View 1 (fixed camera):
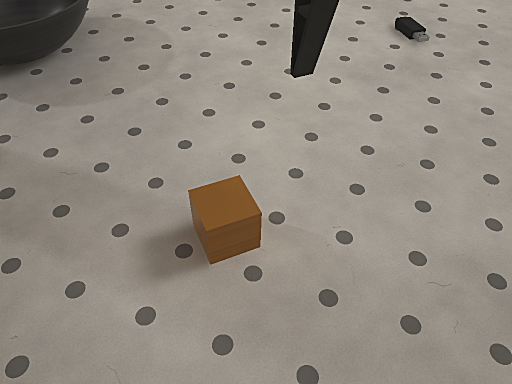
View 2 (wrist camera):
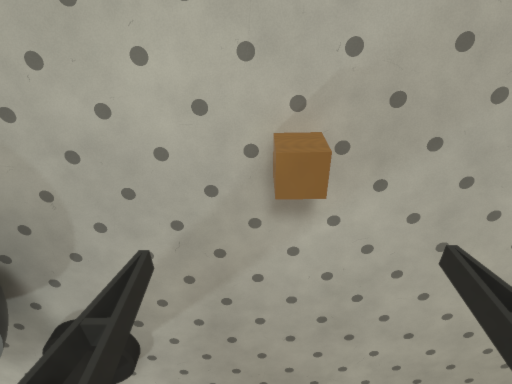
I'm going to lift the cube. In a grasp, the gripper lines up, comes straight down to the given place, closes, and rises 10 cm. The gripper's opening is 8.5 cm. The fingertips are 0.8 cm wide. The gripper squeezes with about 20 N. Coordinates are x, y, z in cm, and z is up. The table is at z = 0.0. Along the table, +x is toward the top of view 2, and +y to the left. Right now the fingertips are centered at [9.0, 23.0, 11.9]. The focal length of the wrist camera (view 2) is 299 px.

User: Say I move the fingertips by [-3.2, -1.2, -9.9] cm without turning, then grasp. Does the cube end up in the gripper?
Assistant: Yes.
